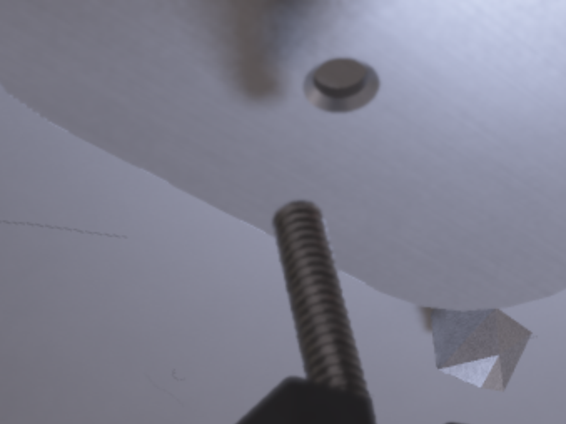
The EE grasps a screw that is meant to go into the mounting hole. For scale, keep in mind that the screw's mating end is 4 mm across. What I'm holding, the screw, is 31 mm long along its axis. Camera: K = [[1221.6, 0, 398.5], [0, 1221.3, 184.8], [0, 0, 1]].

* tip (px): (296, 217)
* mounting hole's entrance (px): (341, 85)
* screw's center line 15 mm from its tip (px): (333, 372)
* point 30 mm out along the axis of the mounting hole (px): (375, 419)
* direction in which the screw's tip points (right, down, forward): [-0.23, -0.69, 0.69]
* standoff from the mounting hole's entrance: 9.3 mm
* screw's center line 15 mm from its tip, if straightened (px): (307, 385)
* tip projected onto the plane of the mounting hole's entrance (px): (291, 129)

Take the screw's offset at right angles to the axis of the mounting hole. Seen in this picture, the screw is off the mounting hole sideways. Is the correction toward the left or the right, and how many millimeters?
Toward the right, 4.3 mm

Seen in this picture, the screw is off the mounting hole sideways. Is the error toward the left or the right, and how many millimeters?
Toward the left, 4.3 mm

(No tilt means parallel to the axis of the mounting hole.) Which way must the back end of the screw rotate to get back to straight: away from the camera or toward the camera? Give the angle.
Away from the camera, 4°

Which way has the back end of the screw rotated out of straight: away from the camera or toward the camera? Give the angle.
Toward the camera, 4°

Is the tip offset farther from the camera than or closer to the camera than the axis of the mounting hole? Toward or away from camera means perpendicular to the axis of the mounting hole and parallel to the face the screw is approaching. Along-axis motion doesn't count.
farther

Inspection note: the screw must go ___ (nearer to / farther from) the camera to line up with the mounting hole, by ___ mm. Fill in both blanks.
Nearer to, 4.4 mm

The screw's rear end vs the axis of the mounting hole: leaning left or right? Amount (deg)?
right, 7 deg

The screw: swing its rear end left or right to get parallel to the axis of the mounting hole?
left
